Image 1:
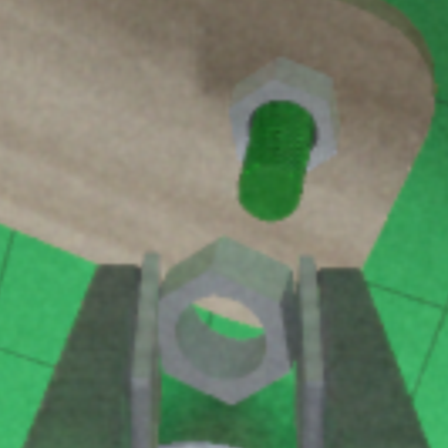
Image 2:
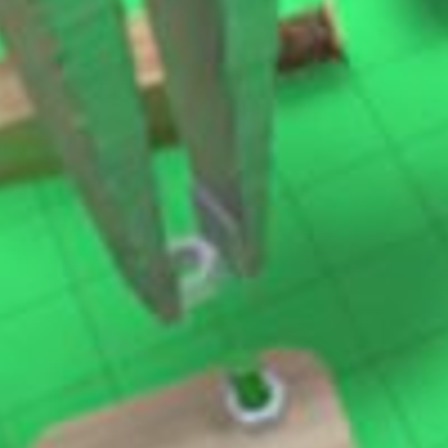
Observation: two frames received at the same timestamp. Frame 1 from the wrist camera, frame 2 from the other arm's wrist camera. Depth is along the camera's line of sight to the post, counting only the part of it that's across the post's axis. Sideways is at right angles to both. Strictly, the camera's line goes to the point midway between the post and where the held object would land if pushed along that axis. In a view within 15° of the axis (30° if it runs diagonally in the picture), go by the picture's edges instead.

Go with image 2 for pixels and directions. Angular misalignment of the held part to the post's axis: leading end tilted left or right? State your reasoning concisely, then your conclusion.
Leading end at (195, 280)
10 mm back along its center line: (173, 244)
If it were straight, that would be at (178, 243)
The difference has a component of 5.2 px left
At about 6.33 px/mm, that's 5.2 / 6.33 = 0.8 mm
Its rear end leans asin(0.8 / 10) = 5° that way, so its leading end points right
=> Right
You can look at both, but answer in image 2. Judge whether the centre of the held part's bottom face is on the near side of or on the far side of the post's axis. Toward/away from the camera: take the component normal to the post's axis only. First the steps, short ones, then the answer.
Image 2: leading end at (195, 280), post at (239, 362)
Image 1: leading end at (235, 298), post at (268, 194)
Let g be the gap along the axis, d the offset away from image 2's camera, and s the offset to the right in image 2
s ≈ -1.0 mm
In image 2 it looks 15.3 mm out along the axis: 0.6 g + 0.8 d = 15.3
In image 1 it looks 8.0 mm out along the axis: 0.55 g - 0.83 d + 0.06 s = 8.0
Solving: g = 20.4 mm, d = 3.8 mm
=> Far side
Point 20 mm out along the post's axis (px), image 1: (236, 338)
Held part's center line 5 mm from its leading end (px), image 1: (221, 337)
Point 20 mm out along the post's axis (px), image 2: (209, 295)
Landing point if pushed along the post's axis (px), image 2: (227, 349)
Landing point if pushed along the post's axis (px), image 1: (268, 156)
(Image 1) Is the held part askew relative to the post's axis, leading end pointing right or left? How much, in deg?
Right, 5 degrees
